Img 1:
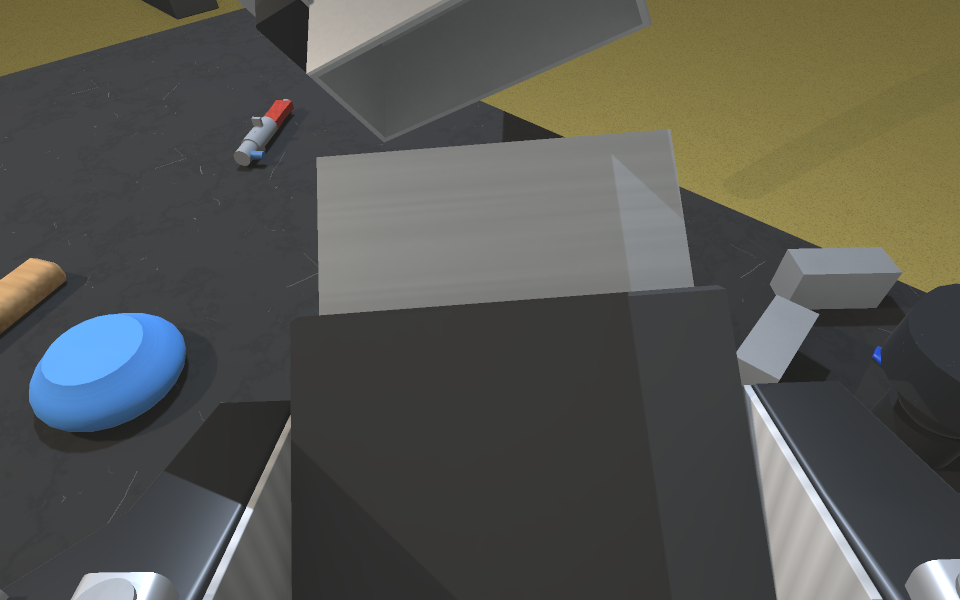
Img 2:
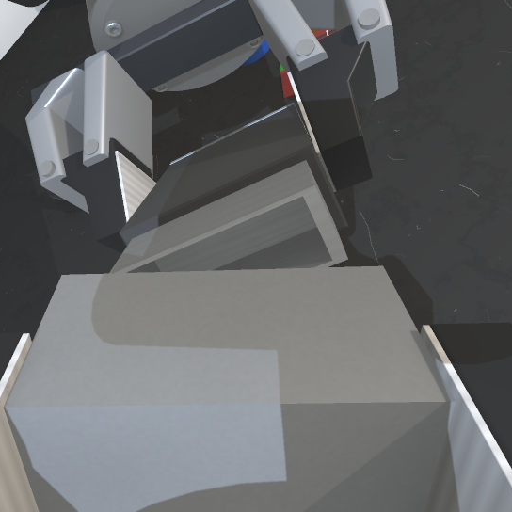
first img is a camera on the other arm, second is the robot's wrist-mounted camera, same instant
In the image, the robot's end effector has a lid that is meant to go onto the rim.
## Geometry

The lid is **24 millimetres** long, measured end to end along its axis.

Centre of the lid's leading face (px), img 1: (476, 51)
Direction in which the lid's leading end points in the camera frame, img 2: [0.03, -0.49, 0.87]
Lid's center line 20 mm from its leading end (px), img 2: (224, 430)
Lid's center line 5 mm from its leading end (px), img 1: (473, 25)
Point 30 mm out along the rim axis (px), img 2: (205, 364)
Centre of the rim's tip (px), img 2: (222, 267)
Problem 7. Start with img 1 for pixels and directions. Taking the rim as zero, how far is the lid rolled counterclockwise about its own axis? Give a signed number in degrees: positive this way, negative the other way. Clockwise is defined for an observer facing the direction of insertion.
-25
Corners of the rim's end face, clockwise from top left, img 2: (107, 275), (314, 185), (348, 259), (144, 338)
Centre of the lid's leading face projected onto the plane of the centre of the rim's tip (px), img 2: (229, 268)
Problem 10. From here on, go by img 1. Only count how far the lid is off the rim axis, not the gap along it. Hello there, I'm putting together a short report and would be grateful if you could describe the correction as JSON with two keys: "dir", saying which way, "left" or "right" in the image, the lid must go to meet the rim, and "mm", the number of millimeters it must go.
{"dir": "right", "mm": 1}
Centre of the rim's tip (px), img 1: (492, 170)
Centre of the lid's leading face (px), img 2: (221, 319)
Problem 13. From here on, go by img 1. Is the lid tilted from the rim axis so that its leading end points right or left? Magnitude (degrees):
Right, 1°
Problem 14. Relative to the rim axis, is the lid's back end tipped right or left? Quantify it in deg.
Left, 1°
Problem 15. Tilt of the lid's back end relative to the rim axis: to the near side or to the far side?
Far side
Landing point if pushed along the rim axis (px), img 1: (485, 172)
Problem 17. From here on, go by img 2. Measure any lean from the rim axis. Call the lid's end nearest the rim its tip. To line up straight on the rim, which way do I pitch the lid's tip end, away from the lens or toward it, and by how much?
Away from the lens, 8°
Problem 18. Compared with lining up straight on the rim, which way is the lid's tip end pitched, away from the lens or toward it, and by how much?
Toward the lens, 8°
